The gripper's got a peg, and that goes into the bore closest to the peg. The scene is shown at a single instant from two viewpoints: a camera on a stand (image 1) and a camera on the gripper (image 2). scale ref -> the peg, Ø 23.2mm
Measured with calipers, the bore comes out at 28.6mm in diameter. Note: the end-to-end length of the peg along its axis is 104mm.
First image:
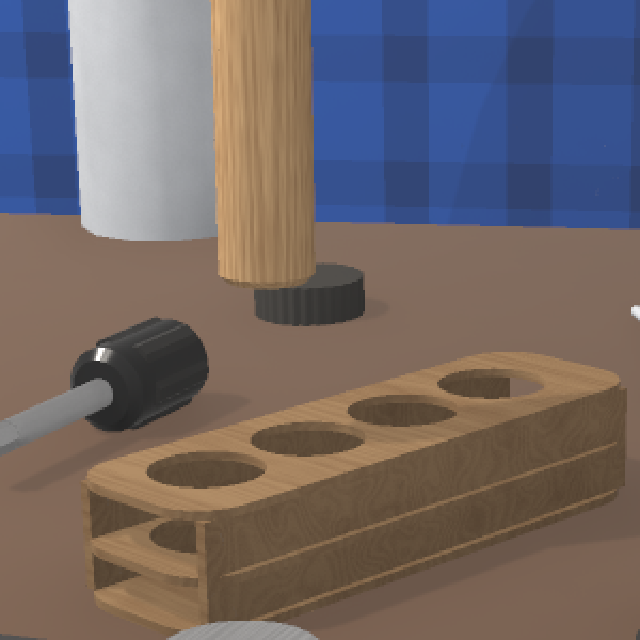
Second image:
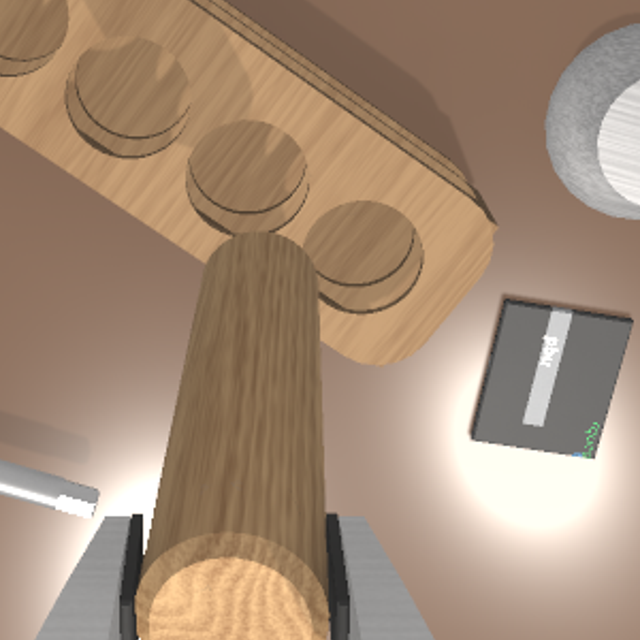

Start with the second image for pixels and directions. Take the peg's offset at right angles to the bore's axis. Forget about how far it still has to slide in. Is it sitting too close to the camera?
No
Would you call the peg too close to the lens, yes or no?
No
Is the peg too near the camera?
No
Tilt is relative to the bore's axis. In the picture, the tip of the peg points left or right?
right
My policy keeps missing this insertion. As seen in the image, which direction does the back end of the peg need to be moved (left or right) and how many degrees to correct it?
Right, 2 degrees
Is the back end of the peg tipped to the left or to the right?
left
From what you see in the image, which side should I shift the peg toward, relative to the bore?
The left
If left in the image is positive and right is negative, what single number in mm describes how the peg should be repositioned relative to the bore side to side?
+2.8 mm
